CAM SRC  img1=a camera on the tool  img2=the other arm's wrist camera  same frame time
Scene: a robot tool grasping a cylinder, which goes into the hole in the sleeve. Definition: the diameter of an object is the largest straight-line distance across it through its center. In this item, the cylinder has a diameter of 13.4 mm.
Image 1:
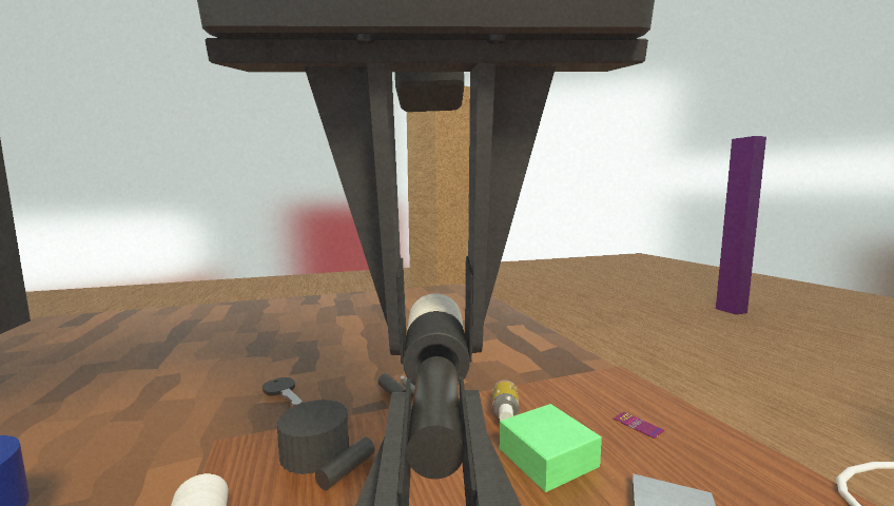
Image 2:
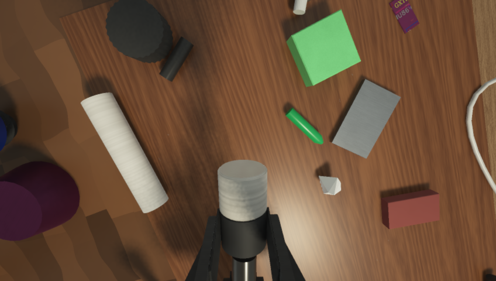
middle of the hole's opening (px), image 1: (436, 364)
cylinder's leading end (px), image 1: (436, 375)
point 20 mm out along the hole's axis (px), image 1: (437, 398)
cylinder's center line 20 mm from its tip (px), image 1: (436, 407)
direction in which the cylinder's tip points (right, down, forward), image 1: [-0.02, -0.13, 0.99]
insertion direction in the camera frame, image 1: [-0.04, -0.24, 0.97]
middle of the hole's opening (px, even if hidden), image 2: (243, 241)
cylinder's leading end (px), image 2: (244, 253)
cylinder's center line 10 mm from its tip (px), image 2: (244, 270)
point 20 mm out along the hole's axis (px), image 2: (244, 271)
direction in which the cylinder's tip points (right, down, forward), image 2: [0.01, -0.99, -0.17]
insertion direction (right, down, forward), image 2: [-0.01, -0.96, -0.27]
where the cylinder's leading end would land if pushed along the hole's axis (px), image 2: (243, 241)
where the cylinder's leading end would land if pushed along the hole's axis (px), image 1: (436, 363)
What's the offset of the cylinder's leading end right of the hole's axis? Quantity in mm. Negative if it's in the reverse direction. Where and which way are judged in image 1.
0.0
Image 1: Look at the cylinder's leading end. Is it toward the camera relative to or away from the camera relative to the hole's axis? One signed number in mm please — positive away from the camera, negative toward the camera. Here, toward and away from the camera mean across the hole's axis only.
0.0
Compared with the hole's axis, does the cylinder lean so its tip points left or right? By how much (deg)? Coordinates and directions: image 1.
1° right
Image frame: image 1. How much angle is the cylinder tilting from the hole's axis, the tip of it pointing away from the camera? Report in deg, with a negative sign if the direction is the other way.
+6
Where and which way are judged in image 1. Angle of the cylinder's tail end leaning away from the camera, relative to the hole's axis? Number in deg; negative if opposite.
-6
